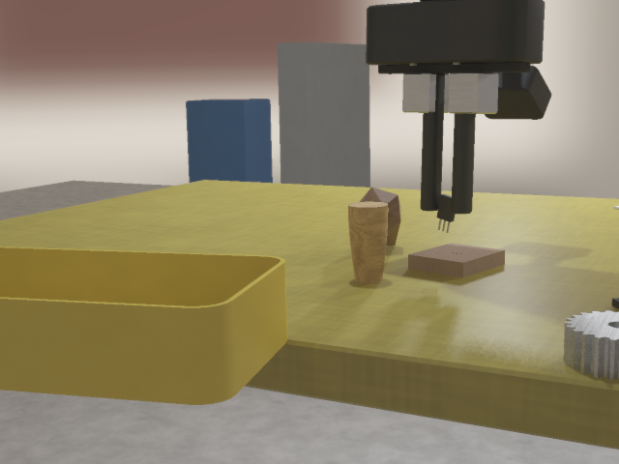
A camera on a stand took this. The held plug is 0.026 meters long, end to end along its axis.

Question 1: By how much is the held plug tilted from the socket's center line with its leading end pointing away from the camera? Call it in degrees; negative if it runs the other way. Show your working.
If it were straight, the held plug would be seen about 80° from end-on
It's seen about 72° from end-on
Its tail end leans 80 - 72 = 8° towards the camera, so its leading end points away from the camera
Final answer: +8

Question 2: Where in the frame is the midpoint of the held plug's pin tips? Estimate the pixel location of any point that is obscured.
(443, 231)

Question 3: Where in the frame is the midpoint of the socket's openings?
(456, 253)

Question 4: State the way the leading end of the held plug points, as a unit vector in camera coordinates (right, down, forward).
[-0.12, 0.94, 0.32]

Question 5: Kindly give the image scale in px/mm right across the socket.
1.4

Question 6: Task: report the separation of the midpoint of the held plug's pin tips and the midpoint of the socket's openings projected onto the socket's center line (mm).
15.7 mm

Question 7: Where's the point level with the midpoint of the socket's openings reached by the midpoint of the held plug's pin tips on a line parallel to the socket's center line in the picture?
(442, 253)

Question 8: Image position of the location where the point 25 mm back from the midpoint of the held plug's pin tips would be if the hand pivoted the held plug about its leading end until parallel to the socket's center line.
(443, 195)
